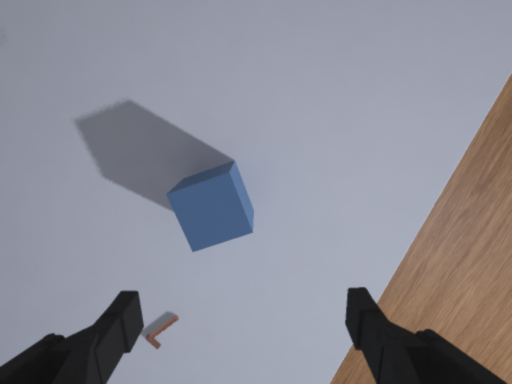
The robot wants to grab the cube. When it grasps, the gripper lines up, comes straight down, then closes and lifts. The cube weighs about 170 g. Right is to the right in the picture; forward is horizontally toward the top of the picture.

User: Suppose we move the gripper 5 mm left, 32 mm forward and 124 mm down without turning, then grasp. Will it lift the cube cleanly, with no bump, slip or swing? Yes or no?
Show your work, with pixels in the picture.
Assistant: Open fingertips: (186, 188) and (303, 186)
Their height above the table: 34 mm
Way in: a finger hits the cube at (178, 189).
Answer: No

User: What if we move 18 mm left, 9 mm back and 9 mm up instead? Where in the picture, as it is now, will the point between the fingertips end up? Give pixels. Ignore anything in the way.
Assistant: (205, 334)

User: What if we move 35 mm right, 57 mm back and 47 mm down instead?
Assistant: (295, 330)
